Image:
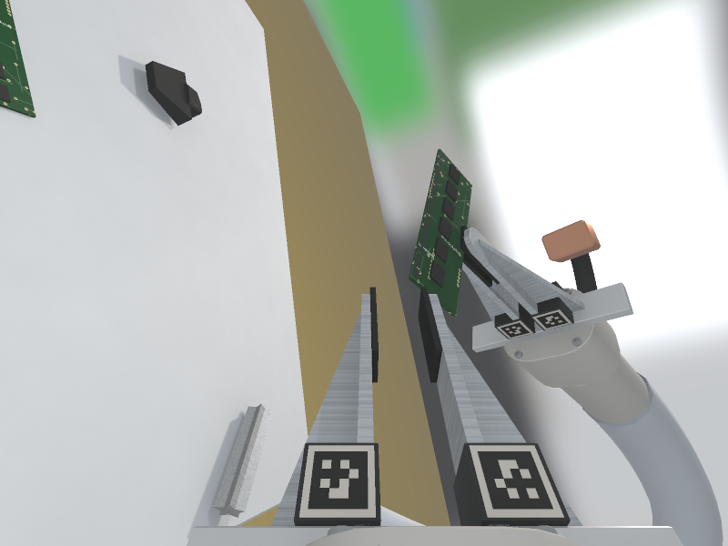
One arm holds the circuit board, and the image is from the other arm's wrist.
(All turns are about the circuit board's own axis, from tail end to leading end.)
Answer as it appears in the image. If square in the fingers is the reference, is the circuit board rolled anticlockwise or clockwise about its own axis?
clockwise
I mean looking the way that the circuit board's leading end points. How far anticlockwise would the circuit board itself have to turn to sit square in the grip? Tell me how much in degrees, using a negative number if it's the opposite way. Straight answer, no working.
-4
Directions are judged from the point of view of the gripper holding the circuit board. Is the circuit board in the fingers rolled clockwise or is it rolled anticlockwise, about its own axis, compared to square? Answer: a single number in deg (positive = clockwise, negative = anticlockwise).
-4
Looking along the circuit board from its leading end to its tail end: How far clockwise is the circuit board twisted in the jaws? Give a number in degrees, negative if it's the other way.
4
